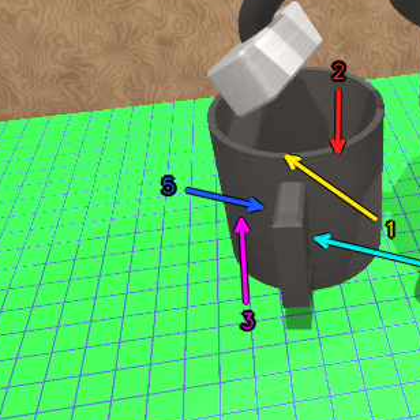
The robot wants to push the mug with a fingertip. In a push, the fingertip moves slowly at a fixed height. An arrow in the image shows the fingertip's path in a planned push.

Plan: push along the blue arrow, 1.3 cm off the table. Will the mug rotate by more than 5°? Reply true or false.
false
